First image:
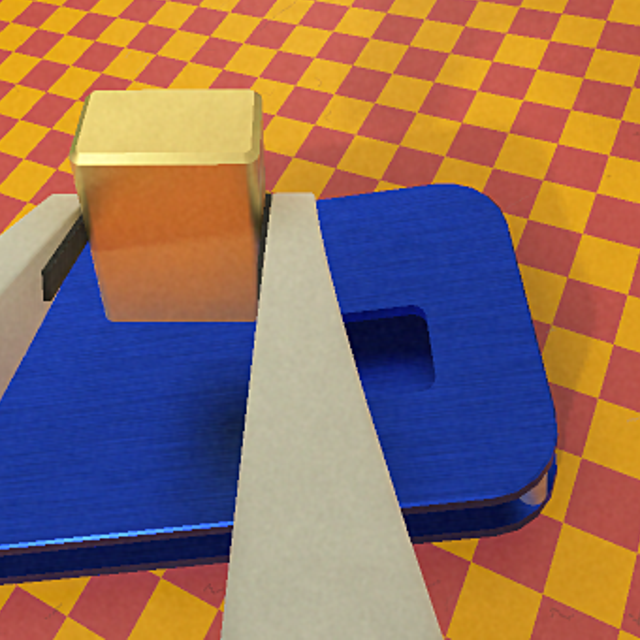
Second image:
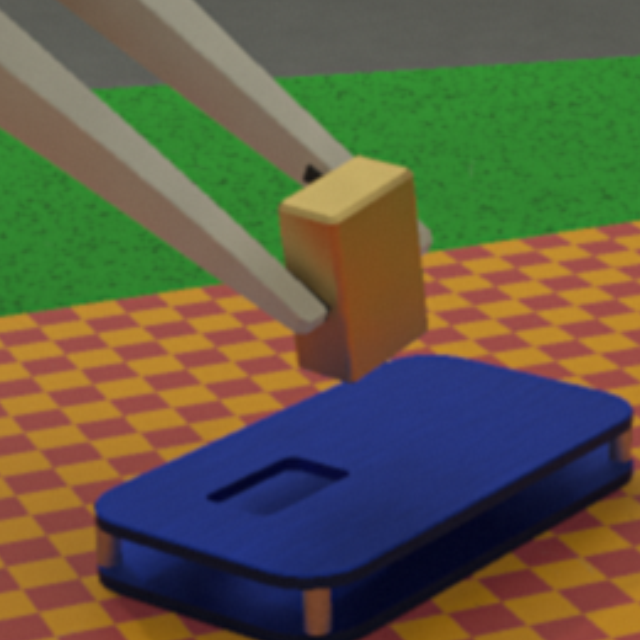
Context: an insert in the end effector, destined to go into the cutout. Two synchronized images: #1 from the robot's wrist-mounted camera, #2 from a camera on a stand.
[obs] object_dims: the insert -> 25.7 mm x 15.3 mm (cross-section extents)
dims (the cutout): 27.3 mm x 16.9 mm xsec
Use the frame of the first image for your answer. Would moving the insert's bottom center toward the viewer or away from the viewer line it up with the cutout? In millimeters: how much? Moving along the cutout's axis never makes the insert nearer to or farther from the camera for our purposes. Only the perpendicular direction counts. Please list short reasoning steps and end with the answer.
The first image: bottom at x=190, y=286, cutout at x=353, y=354
The second image: bottom at x=364, y=351, cutout at x=278, y=485
Let g be the gap along the axis, d the offset away from the first image's camera, and s the offset to the right in the first image
s ≈ -22.1 mm
In the first image it looks 17.0 mm out along the axis: 0.52 g + 0.85 d + 0.11 s = 17.0
In the second image it looks 25.9 mm out along the axis: 0.92 g - 0.16 d - 0.35 s = 25.9
Solving: g = 21.4 mm, d = 9.7 mm
Answer: toward, 9.7 mm
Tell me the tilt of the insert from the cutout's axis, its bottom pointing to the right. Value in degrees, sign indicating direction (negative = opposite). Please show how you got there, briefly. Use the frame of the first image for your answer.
Bottom at x=190, y=286
30 mm back along its center line: x=172, y=155
If it were straight, that would be at x=135, y=165
The difference has a component of 38.5 px to the right
At about 7.08 px/mm, that's 38.5 / 7.08 = 5.4 mm
Its rear end leans asin(5.4 / 30) = 10° that way, so its bottom points to the left
Answer: -10
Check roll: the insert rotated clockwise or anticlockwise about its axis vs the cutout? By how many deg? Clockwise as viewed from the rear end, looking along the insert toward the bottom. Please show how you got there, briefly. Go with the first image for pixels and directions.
Across its bottom, its midline runs from x=118, y=286 to x=261, y=286
Matched to the cutout, that would run from x=118, y=288 to x=261, y=285
So it's rolled about 1° clockwise
Answer: clockwise, 1 degree
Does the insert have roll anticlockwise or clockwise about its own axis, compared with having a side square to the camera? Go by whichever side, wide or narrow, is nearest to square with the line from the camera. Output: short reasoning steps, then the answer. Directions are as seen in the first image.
Across its bottom, its midline runs from x=118, y=286 to x=261, y=286
Square to the camera, that would run from x=118, y=298 to x=260, y=275
So it's rolled about 11° clockwise
Answer: clockwise
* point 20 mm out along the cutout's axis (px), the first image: x=335, y=288
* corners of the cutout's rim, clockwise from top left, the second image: x=199, y=498, x=290, y=454, x=355, y=472, x=266, y=517
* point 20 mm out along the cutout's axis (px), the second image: x=275, y=389
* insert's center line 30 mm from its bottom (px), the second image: x=348, y=217
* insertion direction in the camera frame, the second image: [0.02, 0.96, 0.27]
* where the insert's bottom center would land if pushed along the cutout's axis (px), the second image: x=366, y=450
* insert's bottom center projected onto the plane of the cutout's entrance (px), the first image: x=220, y=354
